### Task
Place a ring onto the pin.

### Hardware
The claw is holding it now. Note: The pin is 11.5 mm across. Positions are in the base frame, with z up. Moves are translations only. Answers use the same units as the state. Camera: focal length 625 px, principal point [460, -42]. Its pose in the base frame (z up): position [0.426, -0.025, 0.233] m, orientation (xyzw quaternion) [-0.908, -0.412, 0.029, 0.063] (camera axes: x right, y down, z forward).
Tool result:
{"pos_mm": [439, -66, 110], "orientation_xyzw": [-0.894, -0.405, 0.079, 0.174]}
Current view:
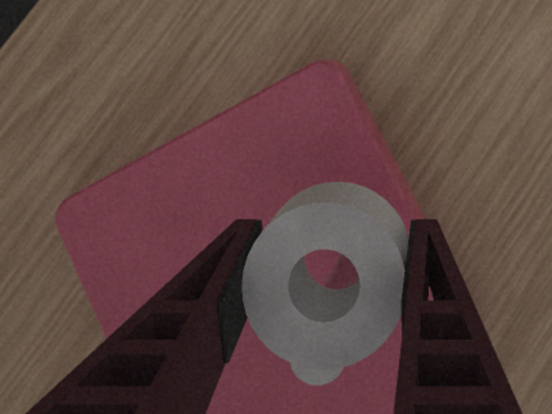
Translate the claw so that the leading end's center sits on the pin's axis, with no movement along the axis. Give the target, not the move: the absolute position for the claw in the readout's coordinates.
[452, -85, 110]
